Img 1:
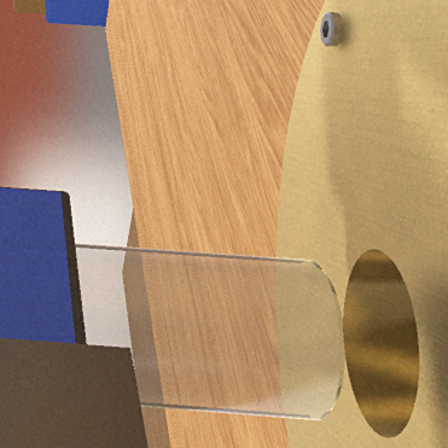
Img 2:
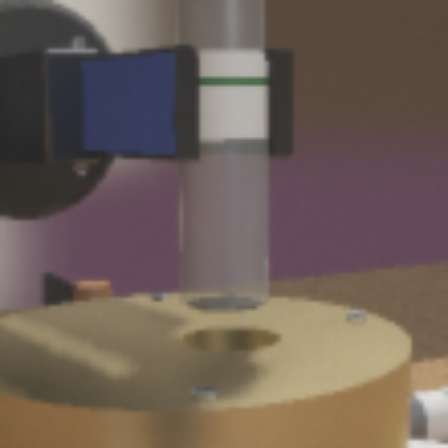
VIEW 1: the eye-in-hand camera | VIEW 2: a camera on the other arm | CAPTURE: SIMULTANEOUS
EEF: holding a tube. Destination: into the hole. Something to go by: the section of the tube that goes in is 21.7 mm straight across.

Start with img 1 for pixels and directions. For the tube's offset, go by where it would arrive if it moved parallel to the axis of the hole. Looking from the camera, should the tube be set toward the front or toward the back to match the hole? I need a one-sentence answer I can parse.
It should be set toward the back.

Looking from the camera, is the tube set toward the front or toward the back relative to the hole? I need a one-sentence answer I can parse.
It is set toward the front.

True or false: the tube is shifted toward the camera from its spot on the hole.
True
